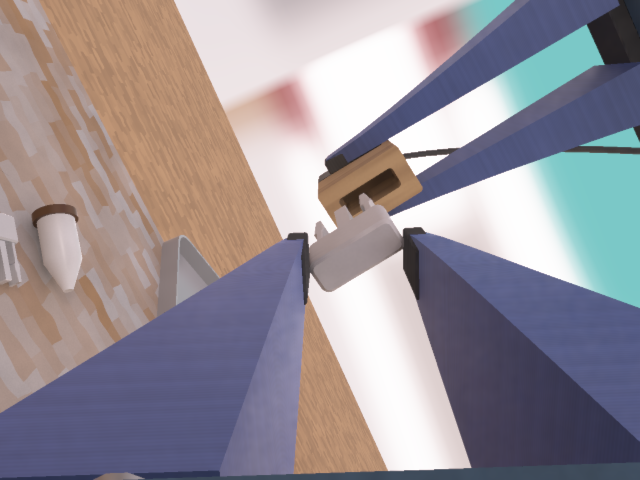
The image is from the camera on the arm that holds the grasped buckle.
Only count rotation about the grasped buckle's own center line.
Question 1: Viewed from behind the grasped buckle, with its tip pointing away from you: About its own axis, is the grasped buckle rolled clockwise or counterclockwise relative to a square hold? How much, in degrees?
counterclockwise, 30 degrees
